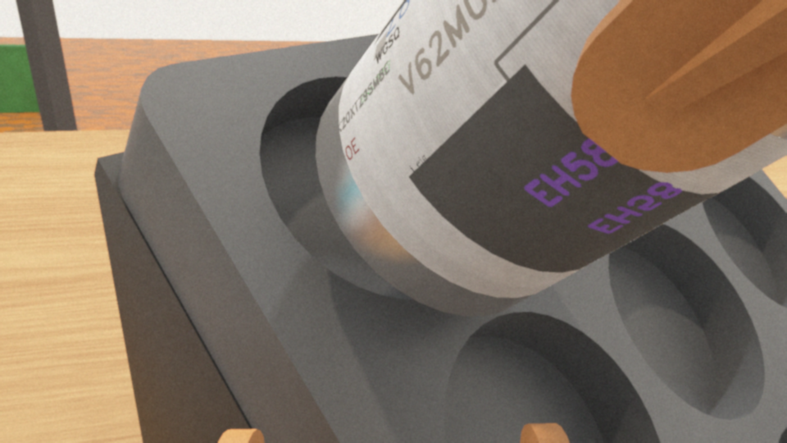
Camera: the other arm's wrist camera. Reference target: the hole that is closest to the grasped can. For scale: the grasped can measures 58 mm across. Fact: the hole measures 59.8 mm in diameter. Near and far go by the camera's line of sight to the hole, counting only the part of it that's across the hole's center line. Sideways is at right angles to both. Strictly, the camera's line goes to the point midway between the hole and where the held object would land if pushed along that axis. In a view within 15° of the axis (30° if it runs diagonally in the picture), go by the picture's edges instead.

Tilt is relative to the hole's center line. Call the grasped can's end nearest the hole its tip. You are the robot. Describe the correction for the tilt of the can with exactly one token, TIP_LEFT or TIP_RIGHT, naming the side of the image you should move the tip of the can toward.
TIP_RIGHT
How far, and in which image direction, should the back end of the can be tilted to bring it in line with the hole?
3° to the left
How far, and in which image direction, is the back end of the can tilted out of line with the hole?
3° to the right
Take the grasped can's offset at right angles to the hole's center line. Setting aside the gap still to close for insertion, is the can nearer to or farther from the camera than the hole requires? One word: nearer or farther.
nearer
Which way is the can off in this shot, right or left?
It's off to the right.
